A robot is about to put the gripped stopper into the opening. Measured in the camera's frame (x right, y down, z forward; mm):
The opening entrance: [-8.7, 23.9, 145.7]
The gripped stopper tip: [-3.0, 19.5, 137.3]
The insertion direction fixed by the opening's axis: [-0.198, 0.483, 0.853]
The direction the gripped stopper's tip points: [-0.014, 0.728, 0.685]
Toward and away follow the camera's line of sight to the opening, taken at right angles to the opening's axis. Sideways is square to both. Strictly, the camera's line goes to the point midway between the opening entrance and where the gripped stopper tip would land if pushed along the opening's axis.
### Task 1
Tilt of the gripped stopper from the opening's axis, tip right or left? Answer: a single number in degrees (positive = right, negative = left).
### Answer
16

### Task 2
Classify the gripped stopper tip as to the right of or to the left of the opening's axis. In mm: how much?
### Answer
4 mm right

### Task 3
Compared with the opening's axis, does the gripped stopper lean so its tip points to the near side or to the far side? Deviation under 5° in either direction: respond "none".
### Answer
Near side
